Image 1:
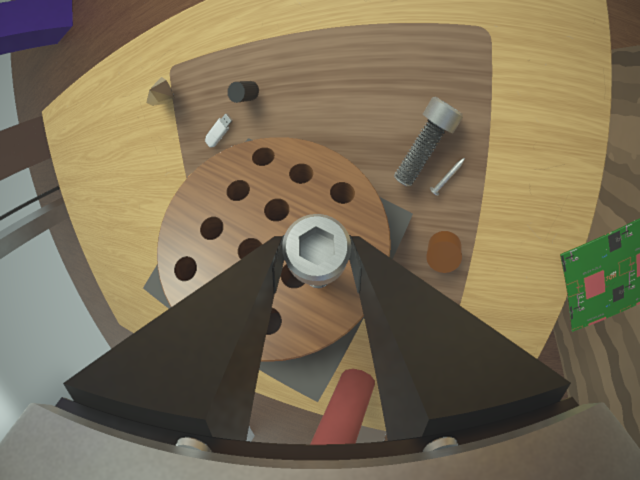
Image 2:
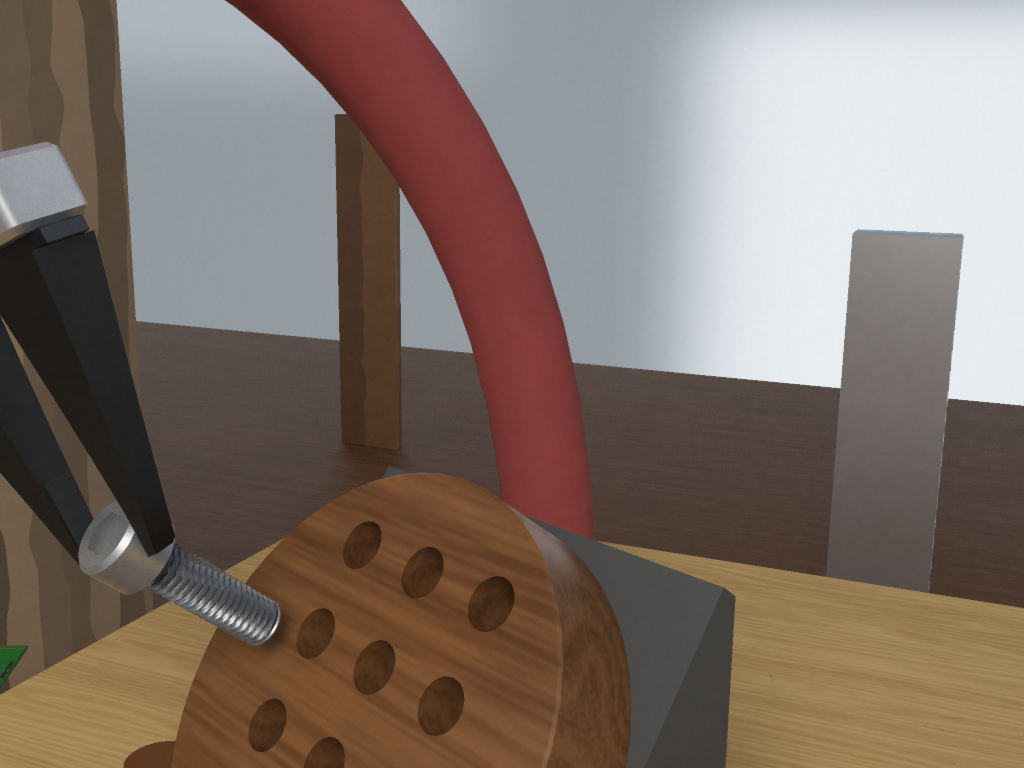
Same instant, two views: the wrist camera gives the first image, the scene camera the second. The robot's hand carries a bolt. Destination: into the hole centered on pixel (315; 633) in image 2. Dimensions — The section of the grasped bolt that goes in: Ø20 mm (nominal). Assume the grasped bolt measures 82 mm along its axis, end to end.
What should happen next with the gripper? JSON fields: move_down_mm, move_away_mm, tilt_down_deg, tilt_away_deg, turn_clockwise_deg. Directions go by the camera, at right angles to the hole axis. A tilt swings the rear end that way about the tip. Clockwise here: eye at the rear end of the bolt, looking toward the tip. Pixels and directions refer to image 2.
{"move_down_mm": -5.1, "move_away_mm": -17.3, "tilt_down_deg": 4, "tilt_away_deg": -1, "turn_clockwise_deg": 0}
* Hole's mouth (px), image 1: (294, 274)
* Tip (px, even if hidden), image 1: (318, 274)
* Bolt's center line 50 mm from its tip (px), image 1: (317, 260)
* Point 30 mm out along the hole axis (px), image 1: (290, 264)
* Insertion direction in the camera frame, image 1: [-0.01, 0.34, 0.94]
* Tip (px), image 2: (264, 624)
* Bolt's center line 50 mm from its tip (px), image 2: (171, 571)
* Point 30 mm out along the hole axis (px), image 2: (261, 608)
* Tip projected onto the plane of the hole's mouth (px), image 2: (285, 633)
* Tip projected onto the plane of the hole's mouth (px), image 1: (318, 278)
